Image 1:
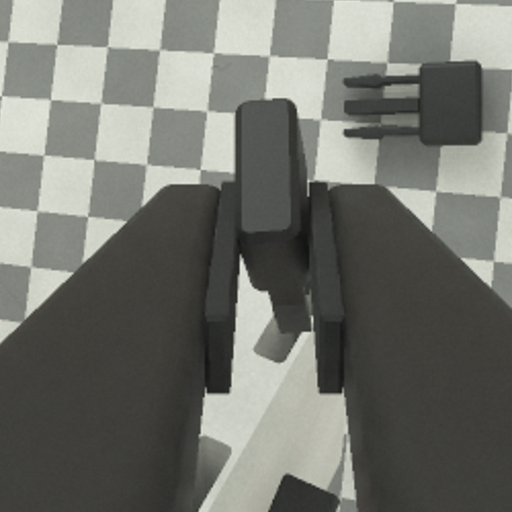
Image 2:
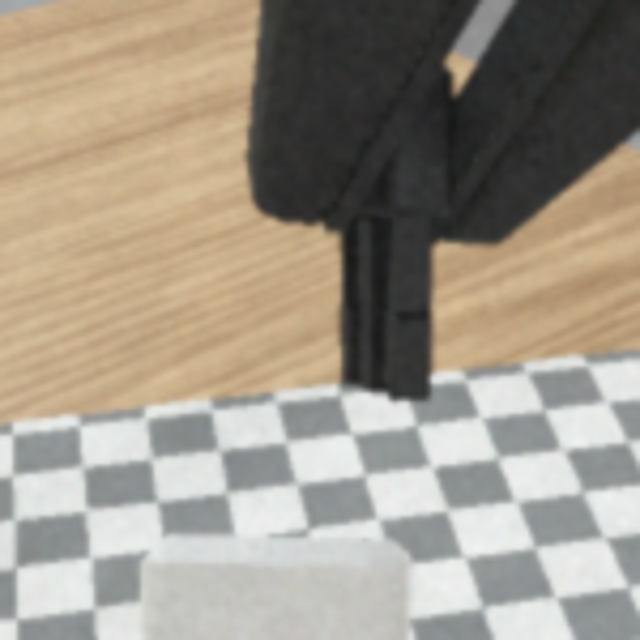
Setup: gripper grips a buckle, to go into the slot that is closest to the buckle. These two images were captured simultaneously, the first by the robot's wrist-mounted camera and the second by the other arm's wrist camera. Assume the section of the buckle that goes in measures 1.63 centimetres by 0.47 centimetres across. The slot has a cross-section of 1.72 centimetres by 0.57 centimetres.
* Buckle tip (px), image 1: (294, 286)
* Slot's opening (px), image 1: (290, 319)
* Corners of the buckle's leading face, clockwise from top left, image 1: (278, 243), (309, 241), (312, 331), (279, 333)
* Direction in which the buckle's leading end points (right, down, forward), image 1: [0.12, 0.50, 0.86]
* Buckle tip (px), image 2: (384, 392)
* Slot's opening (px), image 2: (356, 538)
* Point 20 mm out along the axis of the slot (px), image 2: (360, 367)
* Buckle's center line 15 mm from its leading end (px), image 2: (384, 255)
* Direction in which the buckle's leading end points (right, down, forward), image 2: [0.00, 0.95, 0.31]
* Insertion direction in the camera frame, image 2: [-0.02, 1.00, 0.07]
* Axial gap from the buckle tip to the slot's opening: 16.6 mm
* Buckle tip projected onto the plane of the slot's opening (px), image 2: (381, 538)
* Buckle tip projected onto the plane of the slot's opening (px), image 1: (293, 350)
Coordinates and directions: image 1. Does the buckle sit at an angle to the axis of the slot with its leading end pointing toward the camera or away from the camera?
Away
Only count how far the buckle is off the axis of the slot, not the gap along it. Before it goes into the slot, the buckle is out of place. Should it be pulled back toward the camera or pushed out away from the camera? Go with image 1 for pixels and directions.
Pushed out
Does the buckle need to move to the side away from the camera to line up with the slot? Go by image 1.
Yes
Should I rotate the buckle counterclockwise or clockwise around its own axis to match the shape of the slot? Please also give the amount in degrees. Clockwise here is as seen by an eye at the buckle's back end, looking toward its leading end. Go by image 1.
26° clockwise
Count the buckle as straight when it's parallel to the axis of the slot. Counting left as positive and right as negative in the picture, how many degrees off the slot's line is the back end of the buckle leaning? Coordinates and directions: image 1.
7°
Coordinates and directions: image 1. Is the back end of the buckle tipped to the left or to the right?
left
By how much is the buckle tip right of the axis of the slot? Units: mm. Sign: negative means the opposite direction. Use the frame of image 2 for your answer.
2.9
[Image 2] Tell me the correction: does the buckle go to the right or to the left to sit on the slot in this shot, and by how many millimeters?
To the left, 2.9 millimeters
